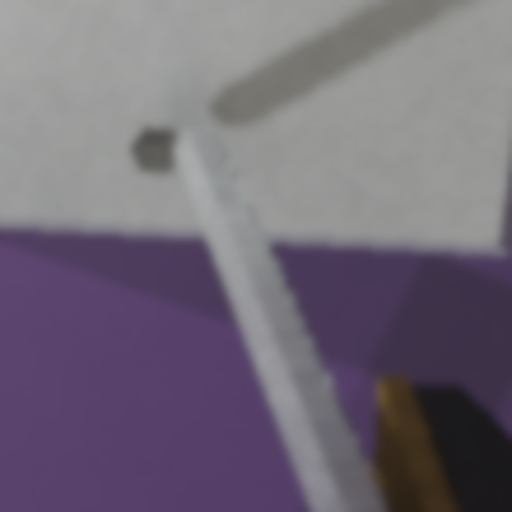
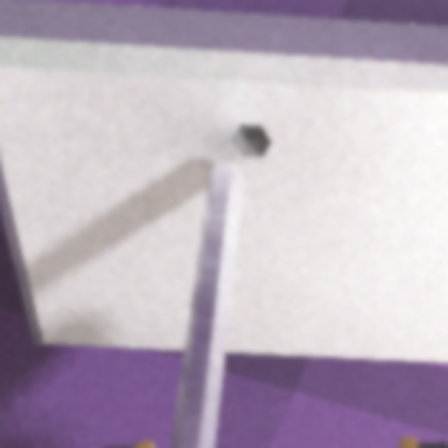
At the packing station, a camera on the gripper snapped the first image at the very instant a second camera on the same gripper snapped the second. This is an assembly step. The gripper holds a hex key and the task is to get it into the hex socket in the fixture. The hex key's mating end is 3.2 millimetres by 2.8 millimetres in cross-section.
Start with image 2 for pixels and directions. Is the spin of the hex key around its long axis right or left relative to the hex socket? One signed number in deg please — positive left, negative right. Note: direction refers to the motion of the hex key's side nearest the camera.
4
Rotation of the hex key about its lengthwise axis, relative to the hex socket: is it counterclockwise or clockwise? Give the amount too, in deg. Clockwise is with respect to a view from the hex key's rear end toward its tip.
4° counterclockwise
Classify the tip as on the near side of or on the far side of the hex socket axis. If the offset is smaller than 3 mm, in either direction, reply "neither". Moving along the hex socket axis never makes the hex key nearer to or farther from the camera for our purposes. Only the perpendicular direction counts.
neither
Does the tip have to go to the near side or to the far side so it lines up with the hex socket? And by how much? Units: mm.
2.0 mm to the near side
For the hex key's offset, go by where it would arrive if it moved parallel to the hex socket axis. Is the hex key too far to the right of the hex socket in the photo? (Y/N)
N
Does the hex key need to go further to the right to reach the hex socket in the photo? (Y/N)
Y
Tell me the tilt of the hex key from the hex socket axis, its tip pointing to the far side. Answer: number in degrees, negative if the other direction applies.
-6
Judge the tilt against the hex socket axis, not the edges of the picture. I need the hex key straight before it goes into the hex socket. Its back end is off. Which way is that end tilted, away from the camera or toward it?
Away from the camera.
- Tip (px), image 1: (198, 148)
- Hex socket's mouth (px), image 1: (157, 150)
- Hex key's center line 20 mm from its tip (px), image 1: (263, 301)
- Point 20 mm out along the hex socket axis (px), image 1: (200, 336)
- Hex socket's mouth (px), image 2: (251, 141)
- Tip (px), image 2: (226, 174)
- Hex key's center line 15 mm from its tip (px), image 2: (211, 294)
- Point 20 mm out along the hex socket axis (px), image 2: (237, 280)
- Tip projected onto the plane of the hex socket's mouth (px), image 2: (228, 157)
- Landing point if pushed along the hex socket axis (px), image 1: (192, 127)
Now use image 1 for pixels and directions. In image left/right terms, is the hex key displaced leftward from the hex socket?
No
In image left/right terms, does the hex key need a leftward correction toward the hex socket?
Yes
